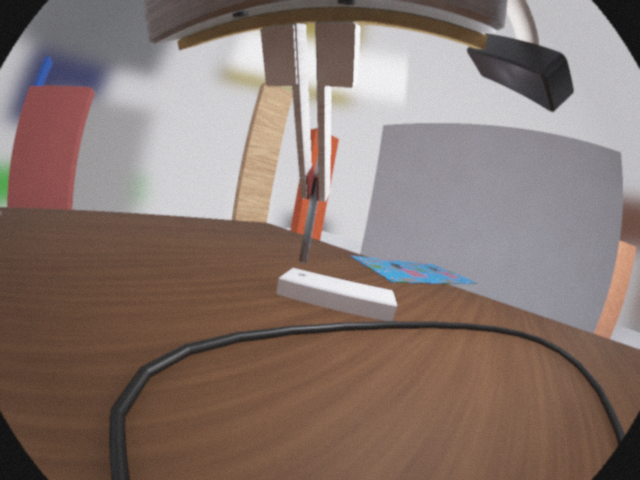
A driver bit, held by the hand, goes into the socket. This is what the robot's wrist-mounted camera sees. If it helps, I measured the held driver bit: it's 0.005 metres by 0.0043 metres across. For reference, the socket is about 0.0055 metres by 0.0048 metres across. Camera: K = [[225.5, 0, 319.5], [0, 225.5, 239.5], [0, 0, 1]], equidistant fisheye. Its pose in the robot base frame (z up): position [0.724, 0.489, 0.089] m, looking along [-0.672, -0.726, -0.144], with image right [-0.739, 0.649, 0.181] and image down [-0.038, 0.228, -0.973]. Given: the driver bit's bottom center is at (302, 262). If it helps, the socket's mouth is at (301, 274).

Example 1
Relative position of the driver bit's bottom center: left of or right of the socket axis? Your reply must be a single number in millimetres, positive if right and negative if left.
-0.5
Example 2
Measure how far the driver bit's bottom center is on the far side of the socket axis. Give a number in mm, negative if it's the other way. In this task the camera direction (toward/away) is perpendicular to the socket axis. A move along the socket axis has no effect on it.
0.2
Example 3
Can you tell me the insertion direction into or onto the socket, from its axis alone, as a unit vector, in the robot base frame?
[0.00, 0.00, -1.00]
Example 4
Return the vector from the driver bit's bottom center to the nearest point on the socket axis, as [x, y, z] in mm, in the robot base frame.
[-0.3, 0.5, 0.0]
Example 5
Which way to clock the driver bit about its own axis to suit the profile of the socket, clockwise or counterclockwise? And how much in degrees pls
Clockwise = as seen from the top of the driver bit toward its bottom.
Hard to tell from this view: somewhere between 16.0° clockwise and 36.0° counterclockwise. I'd look again from closer, or from another side.
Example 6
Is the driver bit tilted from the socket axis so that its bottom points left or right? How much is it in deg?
0.1° right
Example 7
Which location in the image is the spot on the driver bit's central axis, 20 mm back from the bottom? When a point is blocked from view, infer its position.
(309, 227)
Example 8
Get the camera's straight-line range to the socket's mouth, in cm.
12.9 cm
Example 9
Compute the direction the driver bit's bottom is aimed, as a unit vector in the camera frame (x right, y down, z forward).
[-0.18, 0.98, 0.11]
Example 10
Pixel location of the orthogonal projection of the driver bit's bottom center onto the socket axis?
(303, 262)
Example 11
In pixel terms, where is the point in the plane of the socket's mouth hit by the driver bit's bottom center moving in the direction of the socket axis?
(300, 274)
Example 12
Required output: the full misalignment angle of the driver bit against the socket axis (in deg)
2.2
